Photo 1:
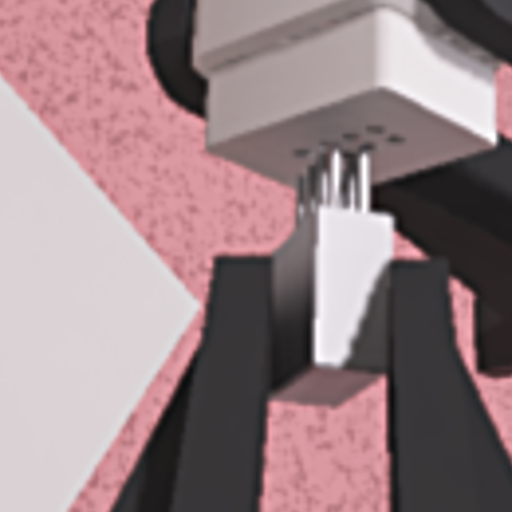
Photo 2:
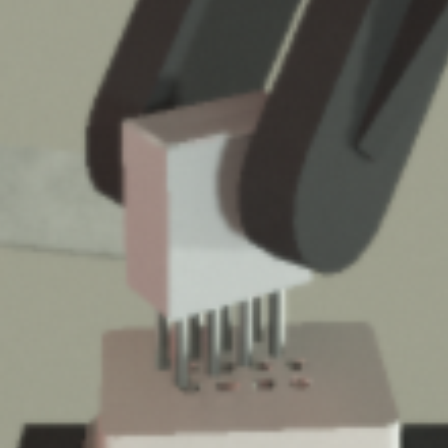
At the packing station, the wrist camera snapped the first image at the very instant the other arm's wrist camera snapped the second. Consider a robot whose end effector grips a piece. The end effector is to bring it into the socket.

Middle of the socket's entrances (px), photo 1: [348, 147]
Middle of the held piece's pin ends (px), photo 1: [332, 164]
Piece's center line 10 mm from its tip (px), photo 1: [329, 284]
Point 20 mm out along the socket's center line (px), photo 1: [344, 395]
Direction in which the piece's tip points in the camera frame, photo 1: [0.02, -0.84, 0.54]
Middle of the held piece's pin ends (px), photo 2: [219, 360]
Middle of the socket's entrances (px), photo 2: [243, 375]
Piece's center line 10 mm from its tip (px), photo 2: [218, 228]
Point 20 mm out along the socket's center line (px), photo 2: [243, 105]
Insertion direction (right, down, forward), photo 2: [0.00, 0.96, 0.29]
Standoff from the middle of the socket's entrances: 1.1 mm
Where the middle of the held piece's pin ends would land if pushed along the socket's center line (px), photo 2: [219, 375]
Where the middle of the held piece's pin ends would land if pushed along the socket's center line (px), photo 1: [332, 151]
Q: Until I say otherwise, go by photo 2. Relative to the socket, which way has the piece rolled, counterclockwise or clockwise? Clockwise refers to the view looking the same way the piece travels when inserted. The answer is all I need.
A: Counterclockwise
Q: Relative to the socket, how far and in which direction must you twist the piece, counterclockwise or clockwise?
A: Twist it 28° clockwise.
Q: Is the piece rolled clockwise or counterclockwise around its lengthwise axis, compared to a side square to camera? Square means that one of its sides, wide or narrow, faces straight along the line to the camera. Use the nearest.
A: Counterclockwise
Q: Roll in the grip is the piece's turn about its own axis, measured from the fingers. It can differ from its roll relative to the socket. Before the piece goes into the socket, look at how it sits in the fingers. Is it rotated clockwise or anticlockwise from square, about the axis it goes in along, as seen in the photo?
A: It's rotated clockwise from square.
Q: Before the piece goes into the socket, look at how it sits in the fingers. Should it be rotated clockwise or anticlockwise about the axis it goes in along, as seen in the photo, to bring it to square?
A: It should be rotated anticlockwise.
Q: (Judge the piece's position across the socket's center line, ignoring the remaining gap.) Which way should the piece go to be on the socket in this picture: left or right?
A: right
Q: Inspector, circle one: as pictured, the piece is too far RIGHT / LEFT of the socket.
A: Left
